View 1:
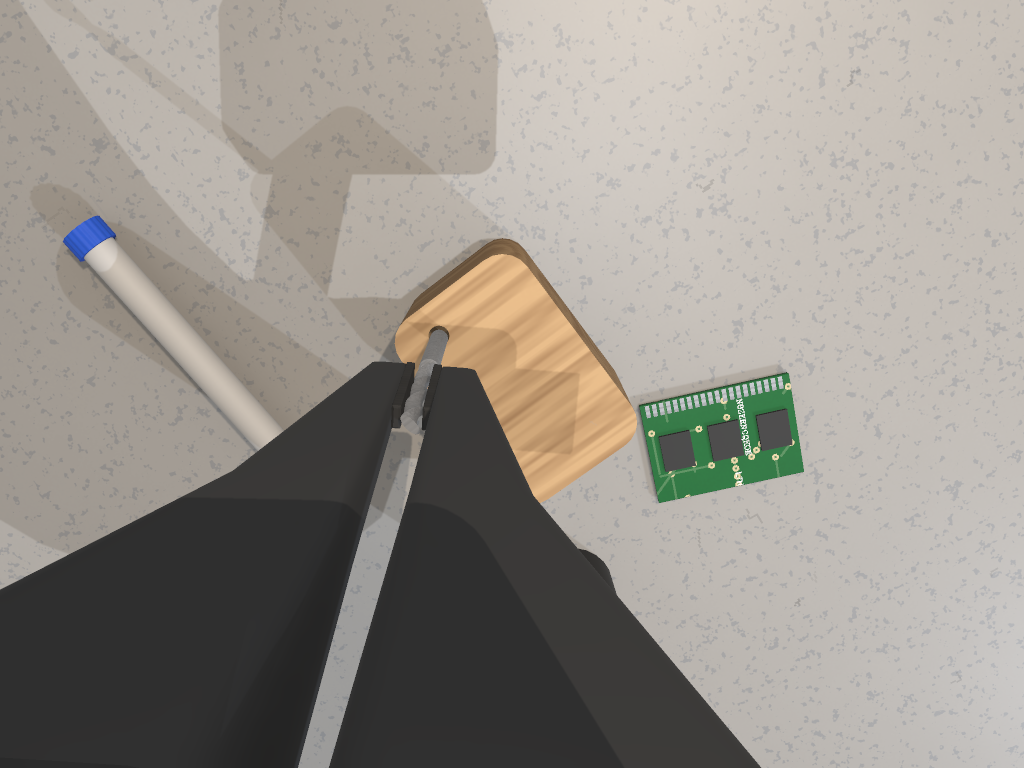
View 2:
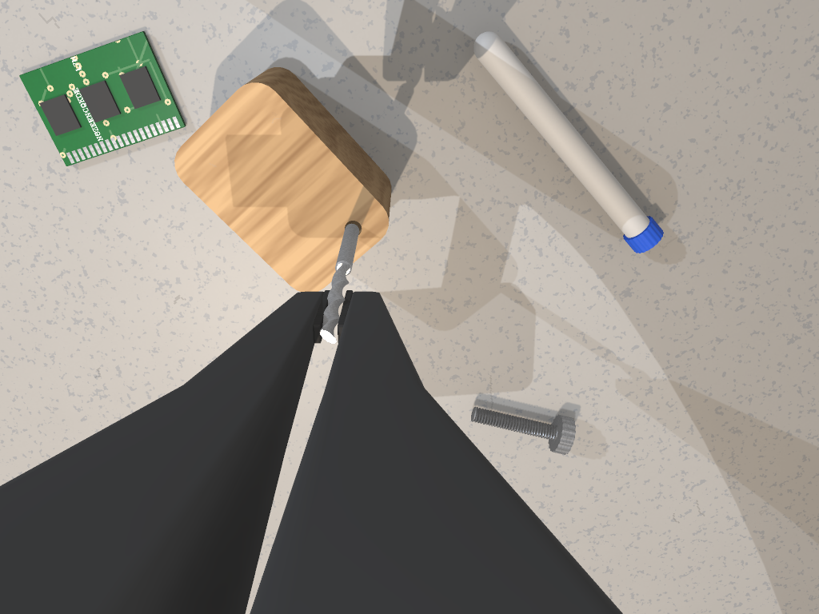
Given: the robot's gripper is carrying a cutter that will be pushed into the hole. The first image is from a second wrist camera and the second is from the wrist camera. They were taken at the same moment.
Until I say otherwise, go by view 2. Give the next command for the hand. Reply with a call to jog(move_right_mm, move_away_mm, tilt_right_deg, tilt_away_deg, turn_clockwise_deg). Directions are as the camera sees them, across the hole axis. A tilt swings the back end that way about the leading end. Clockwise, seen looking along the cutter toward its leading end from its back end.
jog(0.2, 0.1, 0, 0, 0)
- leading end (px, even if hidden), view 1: [439, 338]
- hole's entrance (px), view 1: [438, 335]
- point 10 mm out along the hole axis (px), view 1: [435, 344]
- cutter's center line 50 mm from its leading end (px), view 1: [420, 394]
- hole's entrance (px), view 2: [353, 228]
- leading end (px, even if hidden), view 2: [352, 230]
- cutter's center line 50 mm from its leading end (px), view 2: [336, 300]
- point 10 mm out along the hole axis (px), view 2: [350, 240]
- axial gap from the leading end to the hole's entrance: 2 mm
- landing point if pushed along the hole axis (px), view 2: [352, 228]
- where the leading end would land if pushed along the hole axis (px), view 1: [439, 336]
